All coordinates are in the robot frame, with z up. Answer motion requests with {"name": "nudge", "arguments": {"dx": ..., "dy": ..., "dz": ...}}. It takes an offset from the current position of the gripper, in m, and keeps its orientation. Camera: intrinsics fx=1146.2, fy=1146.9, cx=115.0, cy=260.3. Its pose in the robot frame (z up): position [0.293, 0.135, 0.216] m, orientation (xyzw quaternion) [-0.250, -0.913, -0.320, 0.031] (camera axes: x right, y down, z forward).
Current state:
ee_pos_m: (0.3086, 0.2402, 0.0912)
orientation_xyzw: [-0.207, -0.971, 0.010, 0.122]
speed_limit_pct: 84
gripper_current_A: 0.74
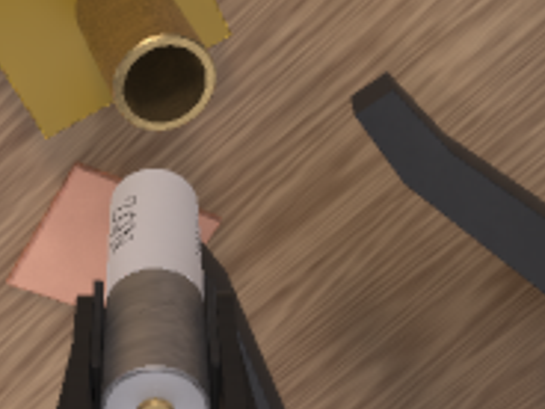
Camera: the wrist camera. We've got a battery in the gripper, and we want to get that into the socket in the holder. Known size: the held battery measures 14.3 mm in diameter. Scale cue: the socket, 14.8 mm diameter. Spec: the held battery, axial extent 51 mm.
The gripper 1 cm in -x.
{"name": "nudge", "arguments": {"dx": -0.0100, "dy": 0.0000, "dz": 0.0000}}
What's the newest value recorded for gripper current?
0.74 A
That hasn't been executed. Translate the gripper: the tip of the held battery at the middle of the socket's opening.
{"name": "nudge", "arguments": {"dx": -0.0111, "dy": -0.0074, "dz": -0.0193}}
